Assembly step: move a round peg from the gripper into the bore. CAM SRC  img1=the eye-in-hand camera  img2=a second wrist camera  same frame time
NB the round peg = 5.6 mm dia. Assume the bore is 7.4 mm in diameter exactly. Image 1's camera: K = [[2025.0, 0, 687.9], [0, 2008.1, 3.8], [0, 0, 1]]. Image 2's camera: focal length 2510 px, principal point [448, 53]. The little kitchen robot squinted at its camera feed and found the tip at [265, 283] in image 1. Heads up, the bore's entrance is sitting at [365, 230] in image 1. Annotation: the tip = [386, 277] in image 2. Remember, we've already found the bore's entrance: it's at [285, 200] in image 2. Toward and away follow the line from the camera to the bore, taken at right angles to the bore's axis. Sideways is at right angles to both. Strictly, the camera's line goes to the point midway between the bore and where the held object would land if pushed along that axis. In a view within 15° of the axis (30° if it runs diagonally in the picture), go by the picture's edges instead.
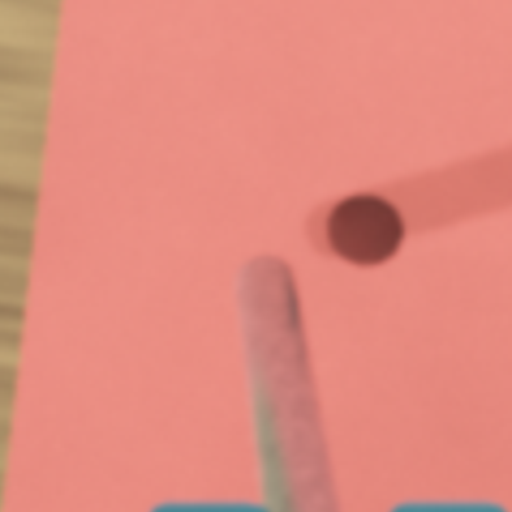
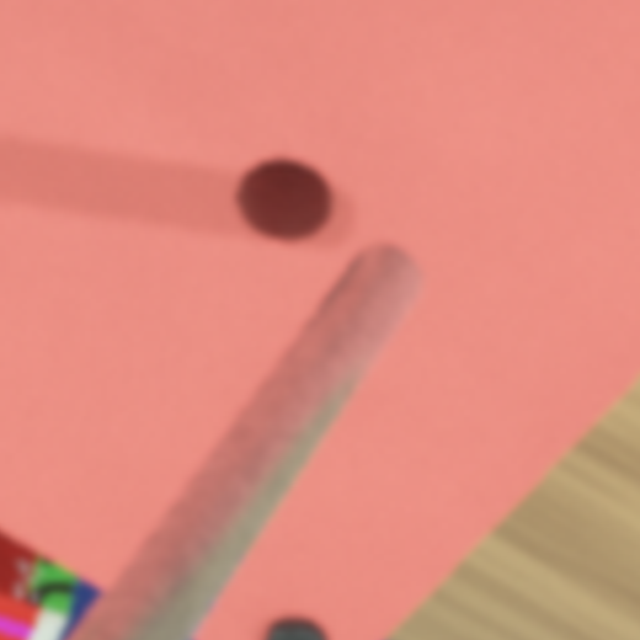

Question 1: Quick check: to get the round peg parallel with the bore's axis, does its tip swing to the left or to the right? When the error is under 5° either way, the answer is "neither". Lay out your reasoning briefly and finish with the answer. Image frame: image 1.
Tip at [265, 283]
30 mm back along its center line: [289, 434]
If it were straight, that would be at [185, 431]
The difference has a component of 94.1 px to the right
At about 13.1 px/mm, that's 94.1 / 13.1 = 7.2 mm
Its rear end leans asin(7.2 / 30) = 14° that way, so its tip points to the left
Answer: right
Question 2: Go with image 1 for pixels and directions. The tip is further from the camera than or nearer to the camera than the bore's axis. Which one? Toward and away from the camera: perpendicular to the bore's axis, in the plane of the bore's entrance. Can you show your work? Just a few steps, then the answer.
Image 1: tip at [265, 283], bore at [365, 230]
Image 2: tip at [386, 277], bore at [285, 200]
Let g be the gap along the axis, d the offset away from image 1's camera, and s the offset to the right in image 1
s ≈ -6.2 mm
In image 1 it looks 7.8 mm out along the axis: 0.38 g + 0.92 d + 0.04 s = 7.8
In image 2 it looks 3.9 mm out along the axis: 0.54 g - 0.65 d - 0.54 s = 3.9
Solving: g = 7.7 mm, d = 5.6 mm
Answer: further
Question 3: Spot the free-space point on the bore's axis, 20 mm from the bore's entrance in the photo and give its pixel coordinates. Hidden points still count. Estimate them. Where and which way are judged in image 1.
[328, 314]
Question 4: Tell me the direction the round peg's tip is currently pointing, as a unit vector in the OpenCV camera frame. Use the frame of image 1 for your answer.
[-0.26, -0.26, 0.93]
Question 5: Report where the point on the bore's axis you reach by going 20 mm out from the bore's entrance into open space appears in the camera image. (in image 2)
[251, 358]
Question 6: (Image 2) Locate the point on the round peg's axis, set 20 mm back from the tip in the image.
[294, 408]
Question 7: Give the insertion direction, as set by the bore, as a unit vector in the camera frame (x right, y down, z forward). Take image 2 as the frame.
[0.06, -0.48, 0.88]
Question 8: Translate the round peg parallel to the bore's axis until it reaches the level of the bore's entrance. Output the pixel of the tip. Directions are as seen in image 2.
[395, 219]
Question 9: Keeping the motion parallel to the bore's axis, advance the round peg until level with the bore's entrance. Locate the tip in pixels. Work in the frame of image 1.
[281, 252]
